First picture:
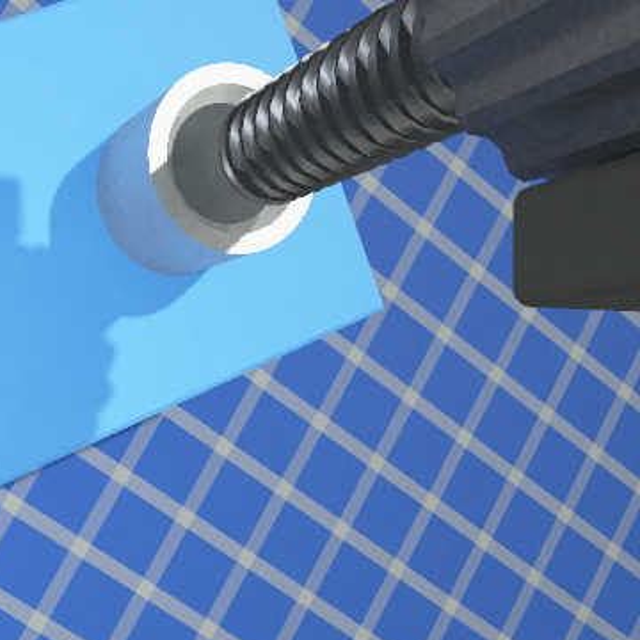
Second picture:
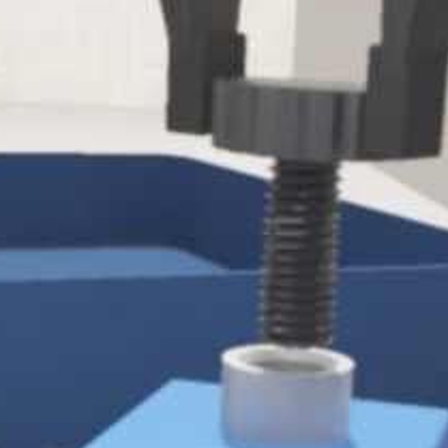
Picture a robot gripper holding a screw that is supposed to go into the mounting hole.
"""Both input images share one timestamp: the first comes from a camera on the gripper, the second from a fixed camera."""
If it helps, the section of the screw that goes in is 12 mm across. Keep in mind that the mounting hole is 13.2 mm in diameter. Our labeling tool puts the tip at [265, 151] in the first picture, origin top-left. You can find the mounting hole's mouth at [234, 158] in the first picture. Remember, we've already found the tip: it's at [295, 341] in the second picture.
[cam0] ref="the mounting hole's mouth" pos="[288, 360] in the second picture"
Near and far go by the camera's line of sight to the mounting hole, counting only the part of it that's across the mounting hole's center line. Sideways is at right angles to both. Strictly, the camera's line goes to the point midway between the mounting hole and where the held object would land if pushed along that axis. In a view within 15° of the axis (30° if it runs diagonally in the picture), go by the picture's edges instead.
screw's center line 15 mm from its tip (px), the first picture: [393, 83]
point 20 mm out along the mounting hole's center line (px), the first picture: [403, 67]
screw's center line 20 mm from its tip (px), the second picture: [303, 213]
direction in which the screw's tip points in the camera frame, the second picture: [-0.06, 0.95, 0.31]
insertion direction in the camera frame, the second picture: [-0.06, 0.95, 0.31]
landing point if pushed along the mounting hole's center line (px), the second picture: [294, 359]
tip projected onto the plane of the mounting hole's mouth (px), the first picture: [246, 161]

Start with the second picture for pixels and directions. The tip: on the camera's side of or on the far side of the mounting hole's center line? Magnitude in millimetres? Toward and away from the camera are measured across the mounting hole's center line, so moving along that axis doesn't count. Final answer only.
1 mm to the far side

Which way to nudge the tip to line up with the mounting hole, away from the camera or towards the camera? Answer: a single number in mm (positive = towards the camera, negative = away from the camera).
1

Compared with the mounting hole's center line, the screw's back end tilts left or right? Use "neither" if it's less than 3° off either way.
neither

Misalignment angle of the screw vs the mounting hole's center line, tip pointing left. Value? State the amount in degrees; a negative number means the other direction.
0.0

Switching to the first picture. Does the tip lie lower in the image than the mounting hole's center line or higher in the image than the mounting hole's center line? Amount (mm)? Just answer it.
1 mm lower

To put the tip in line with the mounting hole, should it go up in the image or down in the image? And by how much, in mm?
1 mm up
